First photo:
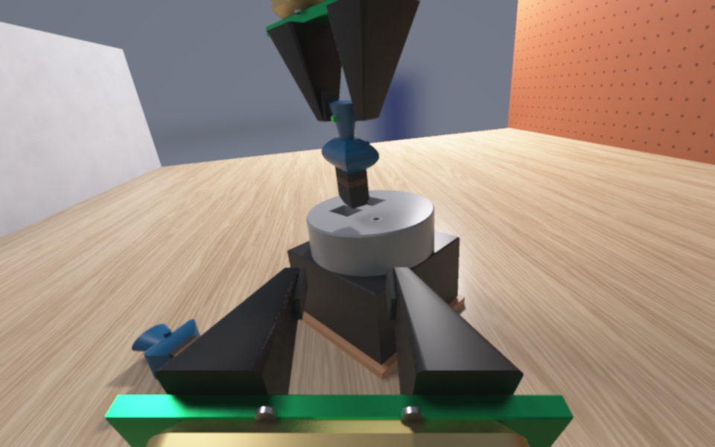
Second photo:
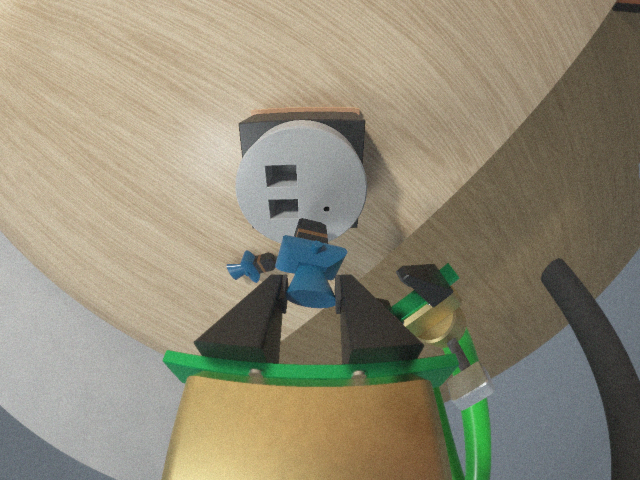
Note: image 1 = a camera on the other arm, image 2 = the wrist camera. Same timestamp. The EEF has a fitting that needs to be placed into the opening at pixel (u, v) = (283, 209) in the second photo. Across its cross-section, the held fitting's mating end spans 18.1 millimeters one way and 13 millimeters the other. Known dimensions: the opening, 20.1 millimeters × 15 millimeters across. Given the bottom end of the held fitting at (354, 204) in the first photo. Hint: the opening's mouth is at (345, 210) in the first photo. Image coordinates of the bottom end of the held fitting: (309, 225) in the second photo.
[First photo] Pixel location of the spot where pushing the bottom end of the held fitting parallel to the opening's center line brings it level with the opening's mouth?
(356, 218)
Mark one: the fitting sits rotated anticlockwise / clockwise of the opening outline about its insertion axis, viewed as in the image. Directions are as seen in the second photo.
clockwise
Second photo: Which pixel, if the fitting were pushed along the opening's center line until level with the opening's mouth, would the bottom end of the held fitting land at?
(310, 217)
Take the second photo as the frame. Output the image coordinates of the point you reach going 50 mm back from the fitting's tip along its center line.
(311, 281)
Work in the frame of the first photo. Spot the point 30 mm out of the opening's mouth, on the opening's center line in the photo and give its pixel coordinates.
(340, 168)
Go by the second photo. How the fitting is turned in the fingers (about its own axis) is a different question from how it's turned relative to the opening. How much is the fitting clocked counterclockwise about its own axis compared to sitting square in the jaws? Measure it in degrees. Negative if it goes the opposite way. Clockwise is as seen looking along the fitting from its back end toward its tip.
-17
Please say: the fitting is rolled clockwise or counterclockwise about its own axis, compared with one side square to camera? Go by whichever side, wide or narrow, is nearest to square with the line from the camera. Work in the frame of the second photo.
clockwise
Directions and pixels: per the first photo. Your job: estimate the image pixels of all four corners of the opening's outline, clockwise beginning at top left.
(328, 211), (344, 204), (363, 209), (347, 216)
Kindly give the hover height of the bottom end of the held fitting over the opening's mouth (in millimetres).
10.3 mm
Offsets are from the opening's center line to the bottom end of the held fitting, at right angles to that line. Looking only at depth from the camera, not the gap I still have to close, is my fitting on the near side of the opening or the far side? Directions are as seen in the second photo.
It's on the far side.
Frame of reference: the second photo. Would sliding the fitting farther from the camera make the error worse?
Yes
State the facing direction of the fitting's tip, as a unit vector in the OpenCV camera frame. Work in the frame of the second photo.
[-0.04, -0.62, 0.79]
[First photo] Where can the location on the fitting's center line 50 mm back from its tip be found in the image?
(345, 124)
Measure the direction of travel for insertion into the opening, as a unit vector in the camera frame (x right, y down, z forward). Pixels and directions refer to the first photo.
[0.09, 0.92, 0.38]
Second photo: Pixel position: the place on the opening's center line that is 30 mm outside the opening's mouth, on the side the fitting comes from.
(278, 233)
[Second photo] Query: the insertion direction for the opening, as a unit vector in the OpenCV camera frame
[-0.01, -0.58, 0.82]
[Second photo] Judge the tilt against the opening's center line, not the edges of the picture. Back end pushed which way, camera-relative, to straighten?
Toward the camera.
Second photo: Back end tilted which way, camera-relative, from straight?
Away from the camera.
